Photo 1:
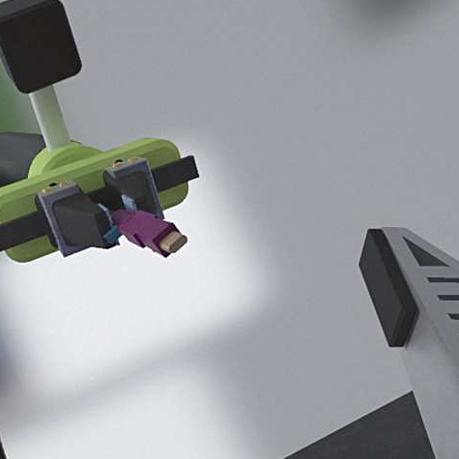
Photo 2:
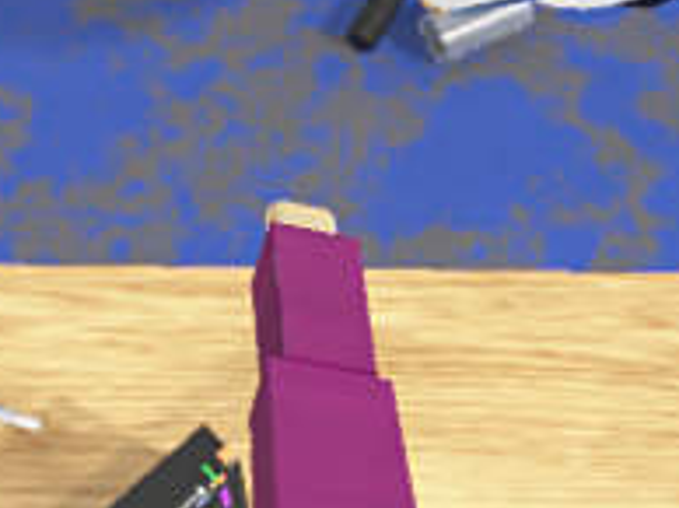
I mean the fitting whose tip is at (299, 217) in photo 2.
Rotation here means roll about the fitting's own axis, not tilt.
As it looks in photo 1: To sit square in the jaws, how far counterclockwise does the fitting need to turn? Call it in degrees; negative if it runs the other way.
-19
